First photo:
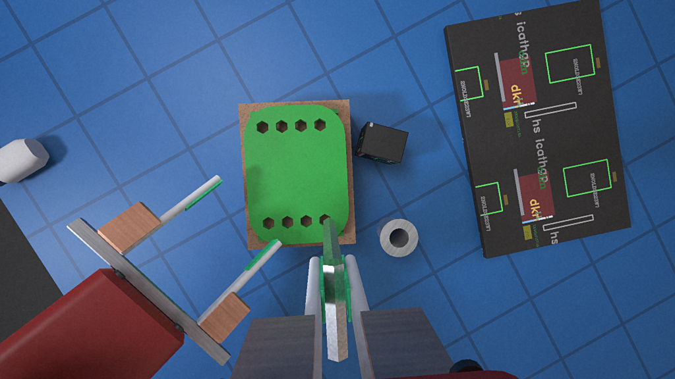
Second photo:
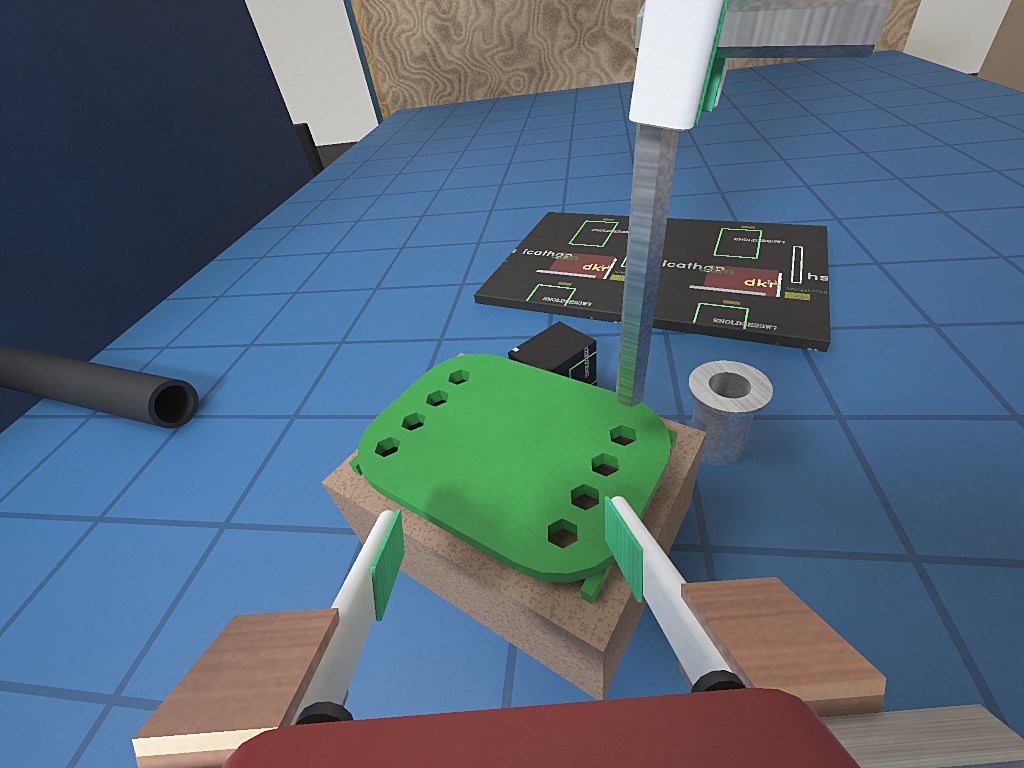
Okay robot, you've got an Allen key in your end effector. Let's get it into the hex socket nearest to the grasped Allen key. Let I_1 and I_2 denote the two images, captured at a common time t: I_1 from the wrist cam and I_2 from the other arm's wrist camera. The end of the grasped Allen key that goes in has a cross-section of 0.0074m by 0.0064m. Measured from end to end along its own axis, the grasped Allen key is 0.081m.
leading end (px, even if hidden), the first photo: (329, 223)
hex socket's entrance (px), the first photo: (324, 220)
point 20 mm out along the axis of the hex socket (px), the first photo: (325, 225)
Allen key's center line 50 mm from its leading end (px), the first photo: (331, 248)
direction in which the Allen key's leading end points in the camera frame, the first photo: [-0.05, -0.09, 0.99]
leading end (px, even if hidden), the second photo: (628, 398)
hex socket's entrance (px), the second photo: (623, 435)
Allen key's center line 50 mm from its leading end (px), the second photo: (648, 210)
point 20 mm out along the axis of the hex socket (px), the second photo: (625, 381)
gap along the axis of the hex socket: 12.0 mm
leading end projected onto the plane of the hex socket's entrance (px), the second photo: (626, 429)
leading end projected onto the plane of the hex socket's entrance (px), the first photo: (328, 220)

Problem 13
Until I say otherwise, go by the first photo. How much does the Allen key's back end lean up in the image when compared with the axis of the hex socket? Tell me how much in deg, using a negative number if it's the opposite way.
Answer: -2

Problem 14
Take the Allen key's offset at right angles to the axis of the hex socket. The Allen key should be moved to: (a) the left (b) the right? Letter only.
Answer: a
